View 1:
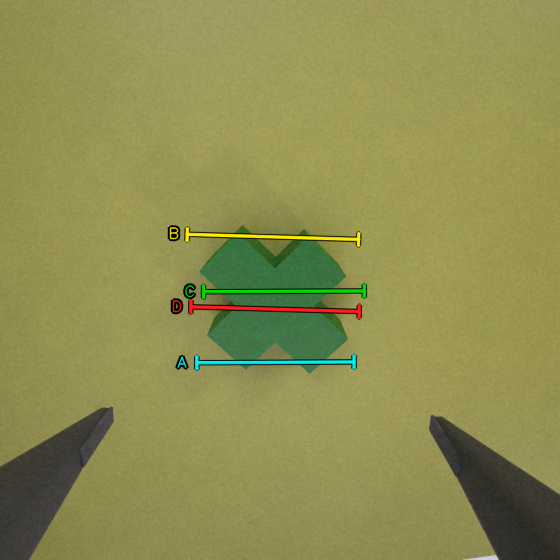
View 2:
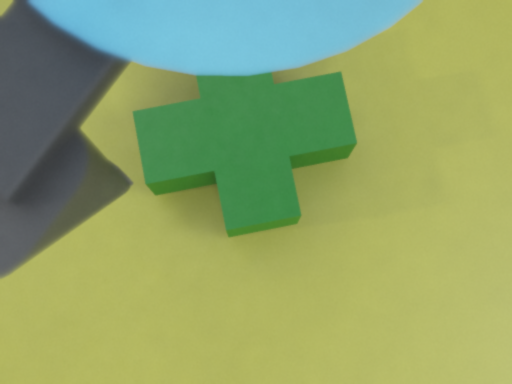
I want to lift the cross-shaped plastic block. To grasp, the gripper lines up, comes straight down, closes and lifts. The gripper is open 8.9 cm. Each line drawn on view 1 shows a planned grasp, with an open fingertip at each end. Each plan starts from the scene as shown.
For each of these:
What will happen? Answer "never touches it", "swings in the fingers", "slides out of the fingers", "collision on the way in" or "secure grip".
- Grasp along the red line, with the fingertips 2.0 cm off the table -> secure grip
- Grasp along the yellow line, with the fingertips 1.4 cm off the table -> slides out of the fingers
